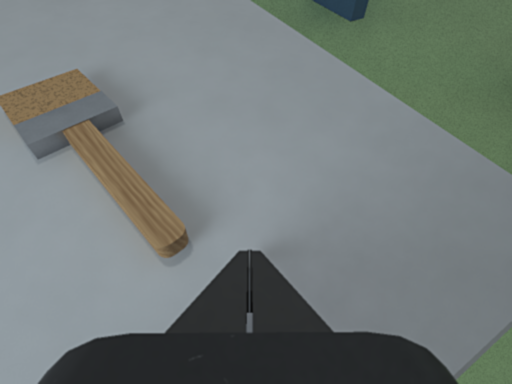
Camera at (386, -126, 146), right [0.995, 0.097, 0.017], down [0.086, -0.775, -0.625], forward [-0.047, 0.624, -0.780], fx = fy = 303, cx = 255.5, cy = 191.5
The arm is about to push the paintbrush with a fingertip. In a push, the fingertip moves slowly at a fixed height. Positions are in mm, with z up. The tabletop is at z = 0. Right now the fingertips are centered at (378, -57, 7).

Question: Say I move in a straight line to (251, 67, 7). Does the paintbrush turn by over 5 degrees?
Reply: Yes

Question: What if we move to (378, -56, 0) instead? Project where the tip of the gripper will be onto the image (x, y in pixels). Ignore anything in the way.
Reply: (250, 261)

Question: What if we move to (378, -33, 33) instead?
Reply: (255, 188)

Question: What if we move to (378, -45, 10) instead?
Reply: (251, 233)

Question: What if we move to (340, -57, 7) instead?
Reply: (173, 250)
